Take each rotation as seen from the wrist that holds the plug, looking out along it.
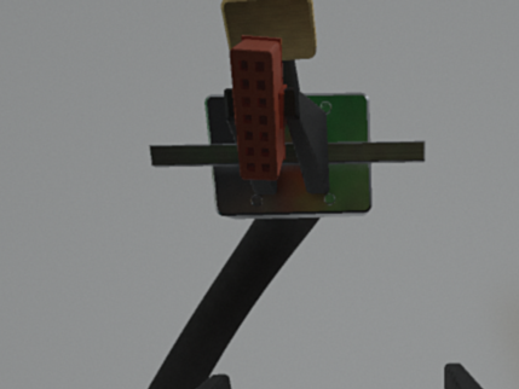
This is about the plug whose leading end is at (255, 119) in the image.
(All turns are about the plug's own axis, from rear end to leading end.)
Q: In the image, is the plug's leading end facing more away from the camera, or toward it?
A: Toward
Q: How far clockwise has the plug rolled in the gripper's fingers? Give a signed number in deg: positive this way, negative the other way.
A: -4
